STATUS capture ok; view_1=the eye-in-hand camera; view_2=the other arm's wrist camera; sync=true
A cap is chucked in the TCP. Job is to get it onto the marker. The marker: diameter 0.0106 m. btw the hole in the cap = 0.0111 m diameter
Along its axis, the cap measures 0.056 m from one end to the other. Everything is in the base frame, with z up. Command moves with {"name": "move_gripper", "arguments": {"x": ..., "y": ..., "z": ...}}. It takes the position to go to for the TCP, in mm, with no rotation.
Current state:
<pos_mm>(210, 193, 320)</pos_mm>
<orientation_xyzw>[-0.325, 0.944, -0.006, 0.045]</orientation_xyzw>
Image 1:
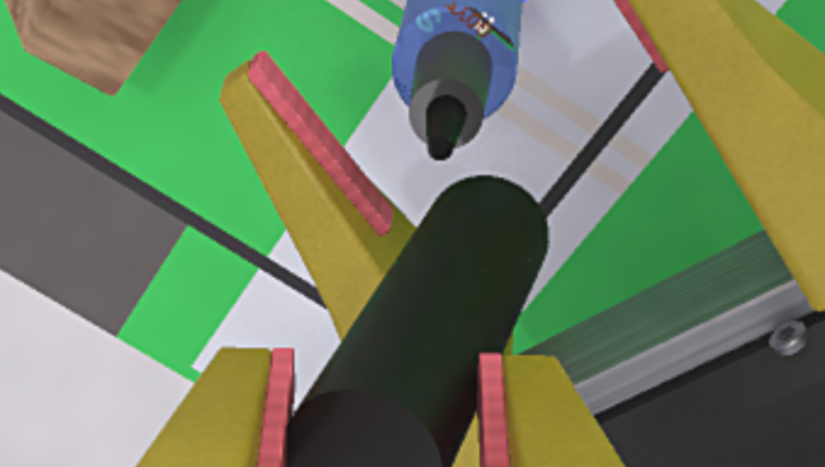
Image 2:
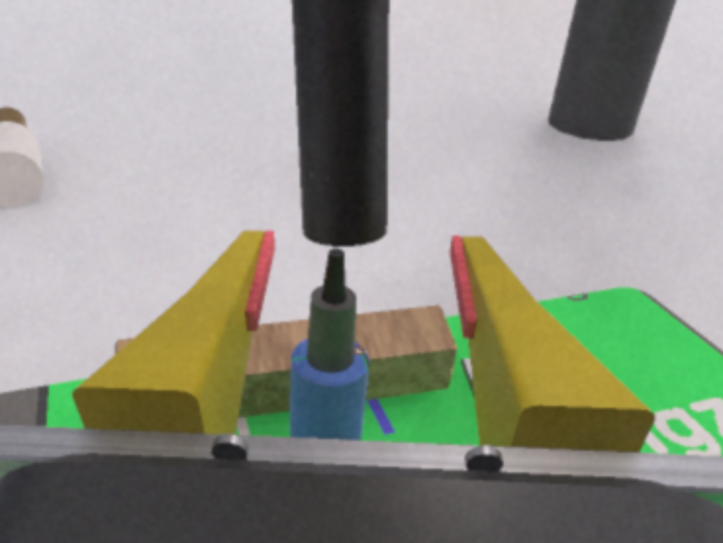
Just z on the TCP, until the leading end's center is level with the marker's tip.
{"name": "move_gripper", "arguments": {"x": 210, "y": 193, "z": 311}}
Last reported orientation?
[-0.325, 0.944, -0.006, 0.045]
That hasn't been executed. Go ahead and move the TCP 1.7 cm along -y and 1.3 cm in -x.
{"name": "move_gripper", "arguments": {"x": 197, "y": 176, "z": 320}}
